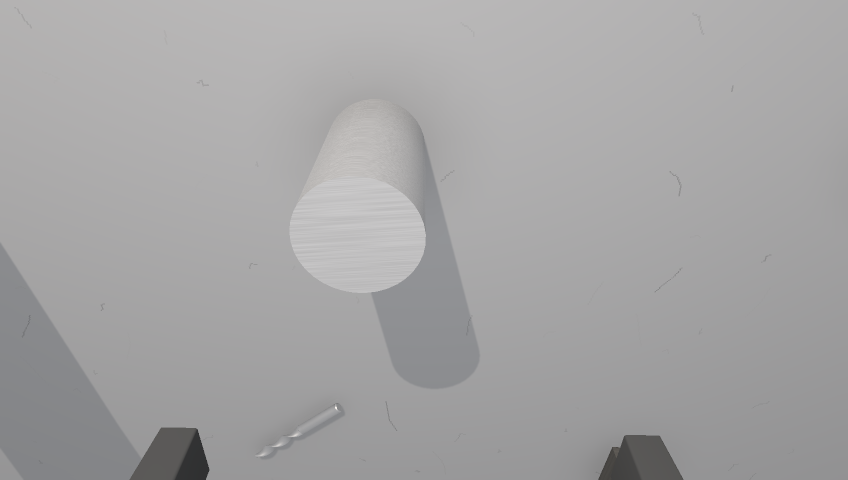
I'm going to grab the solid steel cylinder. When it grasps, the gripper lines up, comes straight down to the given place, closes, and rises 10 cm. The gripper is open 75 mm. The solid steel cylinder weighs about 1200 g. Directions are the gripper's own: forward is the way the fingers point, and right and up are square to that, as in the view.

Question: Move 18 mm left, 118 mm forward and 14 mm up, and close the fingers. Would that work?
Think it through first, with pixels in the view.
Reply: Open fingertips: (262, 139) and (472, 144)
Their height above the table: 65 mm
Way in: clear.
The fingers overlap it by 22 mm from their tips.
They meet a corner or a slope.
That's too steep for friction to hold.
Answer: No
